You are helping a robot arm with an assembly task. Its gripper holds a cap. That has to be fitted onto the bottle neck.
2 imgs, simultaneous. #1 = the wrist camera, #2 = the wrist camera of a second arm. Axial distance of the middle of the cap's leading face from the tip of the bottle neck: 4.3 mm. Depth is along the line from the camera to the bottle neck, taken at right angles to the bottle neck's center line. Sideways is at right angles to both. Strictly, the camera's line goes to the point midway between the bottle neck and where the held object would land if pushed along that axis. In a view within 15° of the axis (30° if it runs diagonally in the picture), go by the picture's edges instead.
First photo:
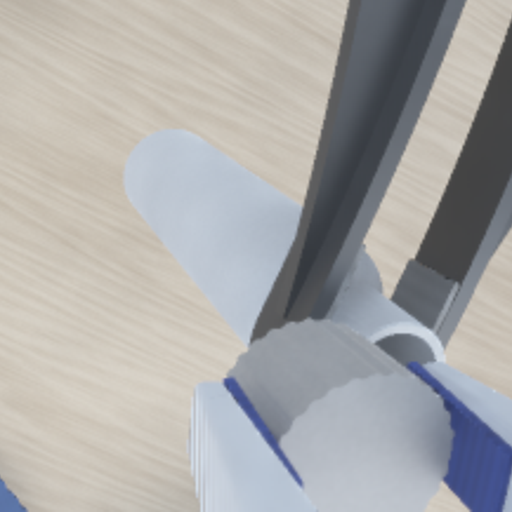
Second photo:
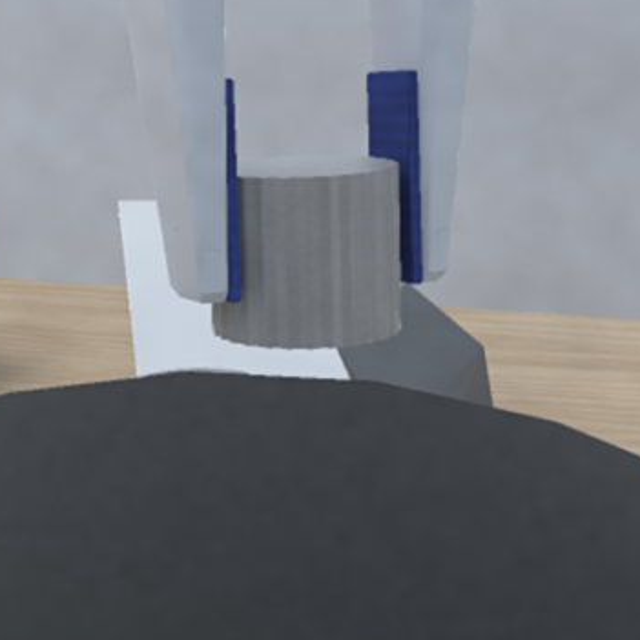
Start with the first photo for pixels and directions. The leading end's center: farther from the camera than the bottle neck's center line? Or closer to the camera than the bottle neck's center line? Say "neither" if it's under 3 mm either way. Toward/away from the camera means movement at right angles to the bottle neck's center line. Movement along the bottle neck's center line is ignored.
closer

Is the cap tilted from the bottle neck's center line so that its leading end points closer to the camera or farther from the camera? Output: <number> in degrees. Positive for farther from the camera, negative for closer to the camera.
1

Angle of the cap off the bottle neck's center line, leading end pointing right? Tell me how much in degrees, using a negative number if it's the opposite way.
-2
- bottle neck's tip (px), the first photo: [392, 379]
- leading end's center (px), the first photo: [300, 401]
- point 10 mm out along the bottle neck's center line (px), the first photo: [429, 413]
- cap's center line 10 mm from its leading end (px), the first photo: [335, 437]
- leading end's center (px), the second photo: [305, 328]
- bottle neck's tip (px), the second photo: [190, 381]
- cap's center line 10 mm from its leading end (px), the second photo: [303, 234]
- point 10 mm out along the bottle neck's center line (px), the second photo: [186, 286]
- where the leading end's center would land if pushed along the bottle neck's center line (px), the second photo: [306, 367]
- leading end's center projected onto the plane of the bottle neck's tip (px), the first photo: [288, 386]
